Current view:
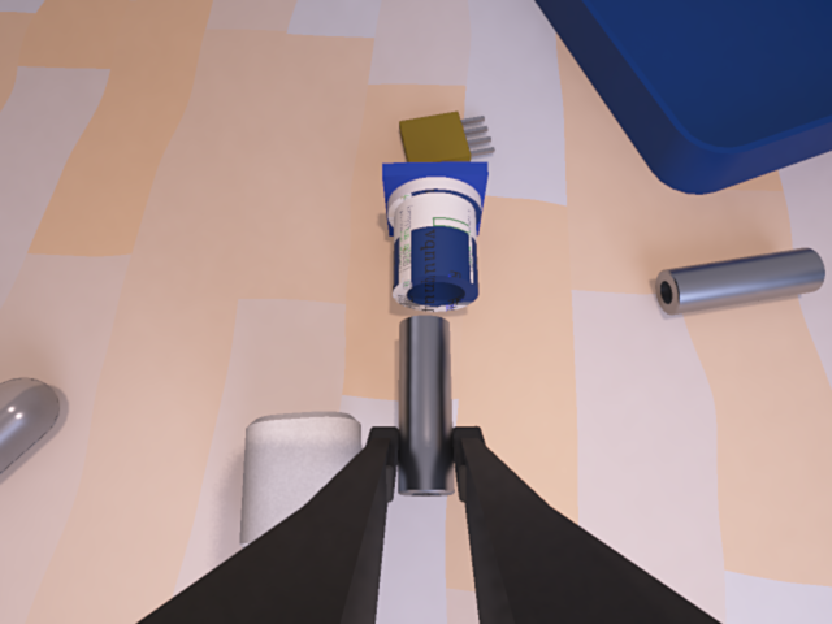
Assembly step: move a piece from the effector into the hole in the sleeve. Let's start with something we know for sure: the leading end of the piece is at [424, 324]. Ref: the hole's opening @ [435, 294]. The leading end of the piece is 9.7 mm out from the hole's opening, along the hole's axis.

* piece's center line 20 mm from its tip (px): [425, 392]
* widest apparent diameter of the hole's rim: 59 px
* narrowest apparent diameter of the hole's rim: 25 px
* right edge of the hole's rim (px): [465, 294]
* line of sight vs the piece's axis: 68 deg
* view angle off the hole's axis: 65 deg
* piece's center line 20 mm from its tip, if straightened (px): [425, 392]
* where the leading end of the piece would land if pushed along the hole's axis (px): [424, 294]
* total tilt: 0 deg
